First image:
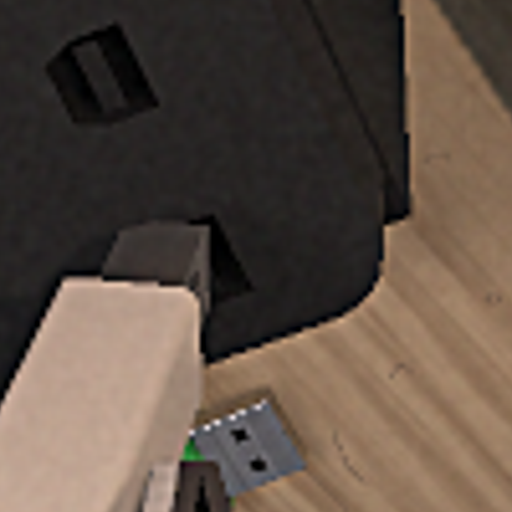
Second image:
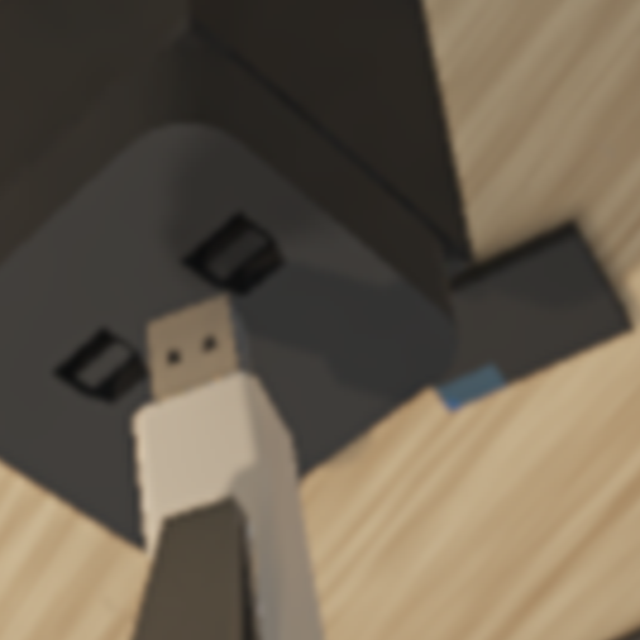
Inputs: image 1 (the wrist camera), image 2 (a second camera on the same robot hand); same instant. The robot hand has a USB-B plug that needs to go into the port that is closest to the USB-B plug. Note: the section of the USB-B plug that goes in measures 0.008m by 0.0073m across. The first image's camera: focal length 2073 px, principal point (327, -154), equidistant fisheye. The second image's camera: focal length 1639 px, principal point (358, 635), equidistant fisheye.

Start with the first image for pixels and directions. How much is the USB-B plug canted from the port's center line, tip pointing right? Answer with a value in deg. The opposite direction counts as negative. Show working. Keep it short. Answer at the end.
Tip at (165, 261)
30 mm back along its center line: (75, 475)
If it were straight, that would be at (128, 459)
The difference has a component of 49.2 px left
At about 14.12 px/mm, that's 49.2 / 14.12 = 3.5 mm
Its tail end leans asin(3.5 / 30) = 7° that way, so its tip points right
Answer: +7

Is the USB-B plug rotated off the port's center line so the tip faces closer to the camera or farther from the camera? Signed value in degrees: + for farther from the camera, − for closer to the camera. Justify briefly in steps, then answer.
Tip at (165, 261)
30 mm back along its center line: (75, 475)
If it were straight, that would be at (128, 459)
The difference has a component of 27.4 px farther from the camera
At about 11.45 px/mm, that's 27.4 / 11.45 = 2.4 mm
Its tail end leans asin(2.4 / 30) = 5° that way, so its tip points closer to the camera
Answer: -5

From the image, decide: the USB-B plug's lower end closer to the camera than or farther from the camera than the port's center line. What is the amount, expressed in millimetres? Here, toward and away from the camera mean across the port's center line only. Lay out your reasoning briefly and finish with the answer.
The first image: tip at (165, 261), port at (194, 266)
The second image: tip at (201, 332), port at (237, 258)
Let g be the gap along the axis, d the offset away from the first image's camera, and s the offset to the right in the first image
s ≈ -2.5 mm
In the first image it looks 0.0 mm out along the axis: 0.48 g + 0.88 d + 0.01 s = 0.0
In the second image it looks 7.0 mm out along the axis: 0.59 g - 0.16 d - 0.79 s = 7.0
Solving: g = 7.4 mm, d = -4.0 mm
Answer: 4.0 mm closer

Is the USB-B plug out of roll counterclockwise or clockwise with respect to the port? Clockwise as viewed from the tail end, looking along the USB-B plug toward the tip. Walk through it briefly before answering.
Across its tip, its midline runs from (122, 258) to (208, 265)
Matched to the port, that would run from (127, 273) to (204, 250)
So it's rolled about 23° clockwise
Answer: Clockwise
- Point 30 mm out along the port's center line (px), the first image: (164, 454)
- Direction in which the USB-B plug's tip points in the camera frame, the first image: [0.15, -0.34, 0.93]
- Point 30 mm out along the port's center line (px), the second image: (238, 471)
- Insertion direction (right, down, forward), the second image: [-0.06, -0.76, 0.65]
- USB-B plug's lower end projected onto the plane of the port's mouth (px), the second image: (202, 286)
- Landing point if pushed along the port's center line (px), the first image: (172, 222)
